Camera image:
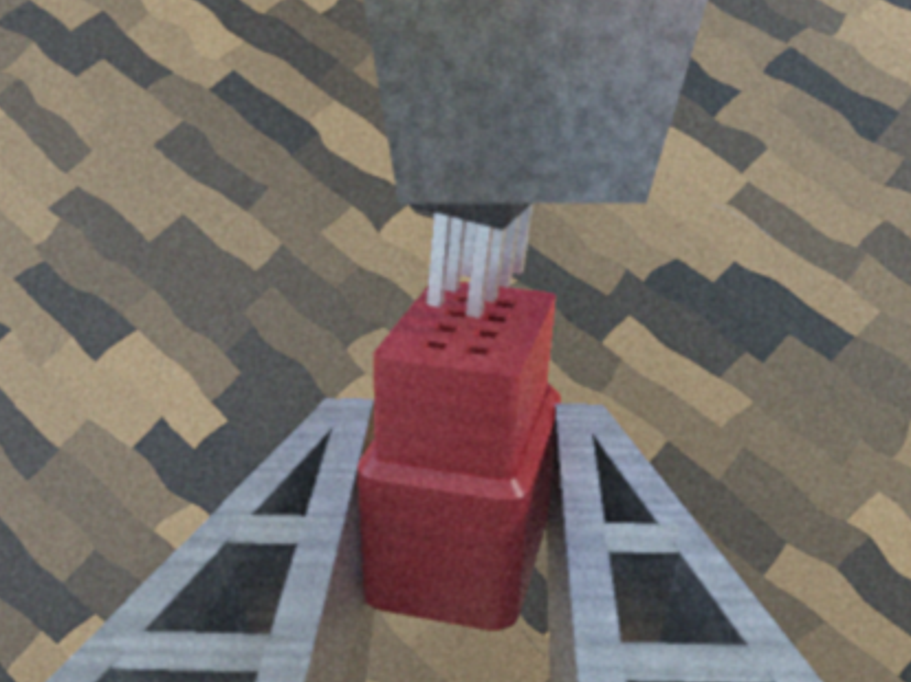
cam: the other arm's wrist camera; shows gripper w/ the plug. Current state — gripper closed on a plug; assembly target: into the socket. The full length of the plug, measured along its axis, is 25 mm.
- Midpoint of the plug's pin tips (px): x=477, y=286
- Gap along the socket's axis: 2 mm
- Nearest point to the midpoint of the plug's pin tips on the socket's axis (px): x=472, y=299
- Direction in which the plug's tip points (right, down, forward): [-0.12, 0.78, 0.62]
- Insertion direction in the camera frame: [-0.05, 0.83, 0.56]
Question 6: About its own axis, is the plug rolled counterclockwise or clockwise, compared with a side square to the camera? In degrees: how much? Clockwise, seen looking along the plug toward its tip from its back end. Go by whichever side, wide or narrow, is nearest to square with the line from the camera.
Clockwise, 18°
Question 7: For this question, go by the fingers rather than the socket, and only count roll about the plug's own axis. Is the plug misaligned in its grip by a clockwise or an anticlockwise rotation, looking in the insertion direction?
Clockwise
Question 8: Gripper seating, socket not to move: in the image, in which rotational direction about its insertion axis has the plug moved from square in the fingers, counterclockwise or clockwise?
Clockwise
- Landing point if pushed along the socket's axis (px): x=476, y=308
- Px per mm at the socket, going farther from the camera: 4.5
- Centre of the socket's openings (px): x=471, y=322
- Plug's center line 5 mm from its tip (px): x=484, y=230
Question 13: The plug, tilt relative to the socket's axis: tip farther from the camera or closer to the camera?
Farther
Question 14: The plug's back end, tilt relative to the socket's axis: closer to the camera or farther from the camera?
Closer
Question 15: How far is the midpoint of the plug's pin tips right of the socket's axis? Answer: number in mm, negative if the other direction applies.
0
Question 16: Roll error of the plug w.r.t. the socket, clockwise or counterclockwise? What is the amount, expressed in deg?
Clockwise, 8°
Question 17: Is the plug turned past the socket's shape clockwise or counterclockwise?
clockwise
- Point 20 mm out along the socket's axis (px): x=481, y=62
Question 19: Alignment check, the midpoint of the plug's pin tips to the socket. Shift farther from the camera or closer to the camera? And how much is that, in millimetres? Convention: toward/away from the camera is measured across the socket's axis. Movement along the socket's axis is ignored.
Closer, 3 mm
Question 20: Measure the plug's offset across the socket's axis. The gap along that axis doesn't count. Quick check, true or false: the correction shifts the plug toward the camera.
True
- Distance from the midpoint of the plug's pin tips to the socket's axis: 3 mm
